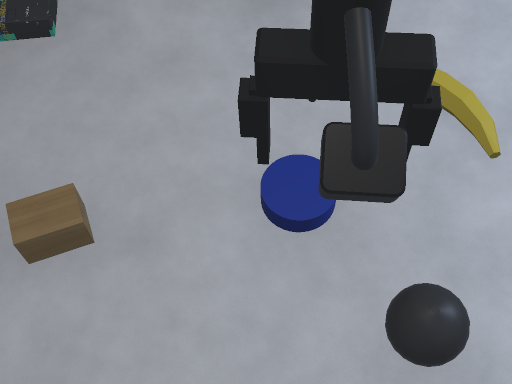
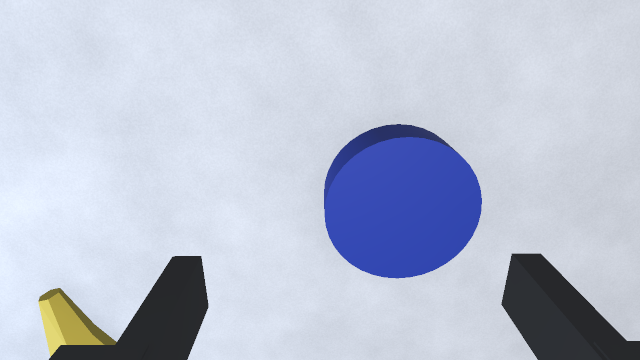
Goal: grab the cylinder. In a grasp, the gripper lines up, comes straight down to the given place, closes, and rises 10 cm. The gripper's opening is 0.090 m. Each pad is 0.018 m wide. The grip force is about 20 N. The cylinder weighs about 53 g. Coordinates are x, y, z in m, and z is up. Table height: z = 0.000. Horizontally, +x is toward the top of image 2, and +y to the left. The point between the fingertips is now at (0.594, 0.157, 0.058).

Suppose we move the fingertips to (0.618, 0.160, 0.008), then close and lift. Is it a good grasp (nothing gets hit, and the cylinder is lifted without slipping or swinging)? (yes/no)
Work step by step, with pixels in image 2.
Open fingertips: (227, 153) and (452, 151)
Their height above the table: 0.008 m
Way in: a finger hits the cylinder at (461, 181).
Answer: no

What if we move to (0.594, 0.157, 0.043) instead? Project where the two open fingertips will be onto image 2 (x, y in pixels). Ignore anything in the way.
(218, 252) and (485, 250)

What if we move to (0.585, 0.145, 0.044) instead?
(254, 276) and (516, 274)
